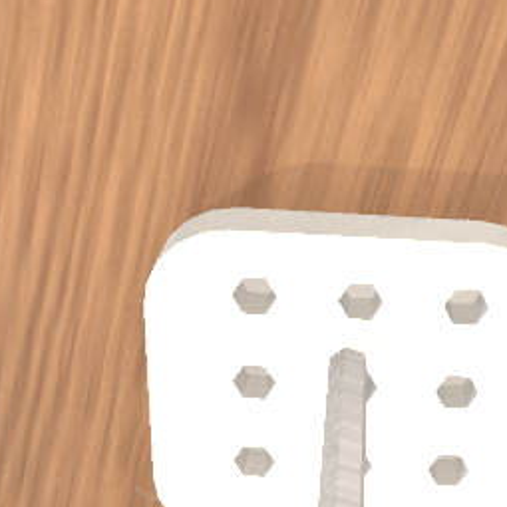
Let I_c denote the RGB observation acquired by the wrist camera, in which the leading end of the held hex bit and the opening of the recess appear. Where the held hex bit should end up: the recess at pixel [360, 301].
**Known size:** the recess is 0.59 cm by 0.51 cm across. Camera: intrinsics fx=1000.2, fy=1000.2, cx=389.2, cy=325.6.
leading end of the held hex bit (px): (348, 362)
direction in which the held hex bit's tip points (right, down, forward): [-0.01, -0.54, 0.84]
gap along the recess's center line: 1.8 mm
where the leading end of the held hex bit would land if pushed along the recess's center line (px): (348, 355)
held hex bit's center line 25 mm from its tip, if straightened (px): (342, 476)
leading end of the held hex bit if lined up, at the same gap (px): (360, 308)
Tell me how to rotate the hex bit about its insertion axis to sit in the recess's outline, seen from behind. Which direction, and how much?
Counterclockwise, 18 degrees
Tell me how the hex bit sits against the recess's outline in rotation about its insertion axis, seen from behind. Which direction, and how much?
Clockwise, 18 degrees
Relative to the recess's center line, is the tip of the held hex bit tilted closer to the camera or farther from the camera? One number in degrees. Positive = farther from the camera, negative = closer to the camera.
-5
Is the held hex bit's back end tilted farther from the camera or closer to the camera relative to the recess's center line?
farther
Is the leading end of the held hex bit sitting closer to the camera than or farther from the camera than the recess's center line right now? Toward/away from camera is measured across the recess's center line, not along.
farther
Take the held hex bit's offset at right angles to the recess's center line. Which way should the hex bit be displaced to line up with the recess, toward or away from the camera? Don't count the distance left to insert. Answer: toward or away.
toward
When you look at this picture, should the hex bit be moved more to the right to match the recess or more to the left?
right
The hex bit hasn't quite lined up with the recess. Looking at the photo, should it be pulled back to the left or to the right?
It should be pulled back to the right.
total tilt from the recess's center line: 5 degrees
